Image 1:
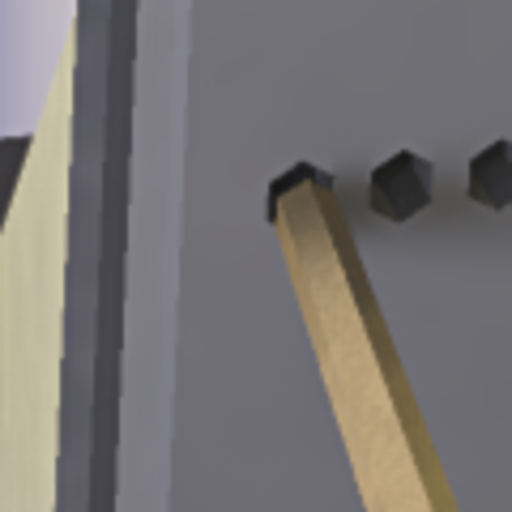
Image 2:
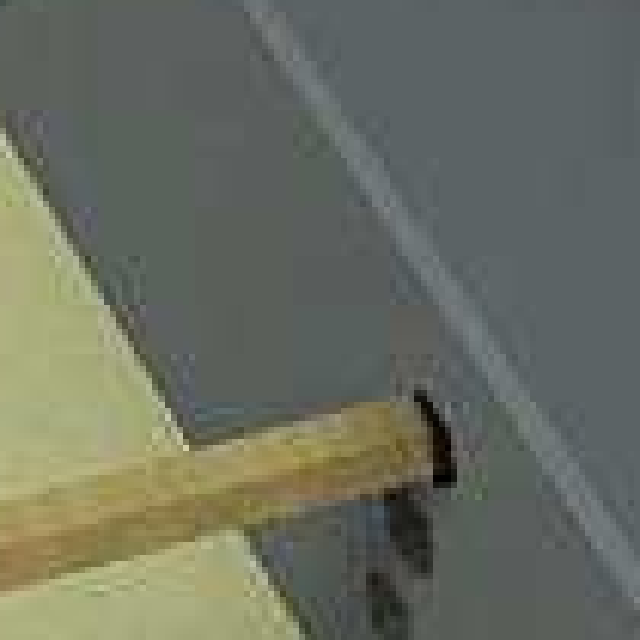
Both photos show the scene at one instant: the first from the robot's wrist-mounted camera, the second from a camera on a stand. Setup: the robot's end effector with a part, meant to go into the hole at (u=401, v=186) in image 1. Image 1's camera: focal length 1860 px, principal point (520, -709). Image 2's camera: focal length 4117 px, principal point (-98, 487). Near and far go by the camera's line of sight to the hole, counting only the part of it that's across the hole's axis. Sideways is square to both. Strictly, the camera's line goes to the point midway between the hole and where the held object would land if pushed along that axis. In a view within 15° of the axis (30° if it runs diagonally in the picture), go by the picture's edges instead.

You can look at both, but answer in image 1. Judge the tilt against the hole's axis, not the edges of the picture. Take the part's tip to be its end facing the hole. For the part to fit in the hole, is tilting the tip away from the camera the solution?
Yes

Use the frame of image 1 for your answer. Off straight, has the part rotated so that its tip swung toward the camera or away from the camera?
Toward the camera

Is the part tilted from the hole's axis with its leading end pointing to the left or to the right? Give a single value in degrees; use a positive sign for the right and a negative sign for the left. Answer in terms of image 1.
+2

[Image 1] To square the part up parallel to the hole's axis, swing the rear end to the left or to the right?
right
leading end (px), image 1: (304, 208)
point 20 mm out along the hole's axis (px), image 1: (474, 320)
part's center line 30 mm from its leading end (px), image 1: (398, 470)
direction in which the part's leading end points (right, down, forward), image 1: [-0.31, -0.10, 0.94]
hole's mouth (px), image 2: (409, 530)
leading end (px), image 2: (417, 435)
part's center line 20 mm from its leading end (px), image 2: (71, 528)
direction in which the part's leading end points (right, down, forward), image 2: [0.94, -0.25, 0.23]
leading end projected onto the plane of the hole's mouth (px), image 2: (423, 433)
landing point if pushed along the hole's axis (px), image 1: (303, 206)

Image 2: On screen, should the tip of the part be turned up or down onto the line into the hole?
up

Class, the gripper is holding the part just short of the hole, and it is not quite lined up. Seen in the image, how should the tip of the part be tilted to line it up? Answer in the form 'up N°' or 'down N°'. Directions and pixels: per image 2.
up 4°
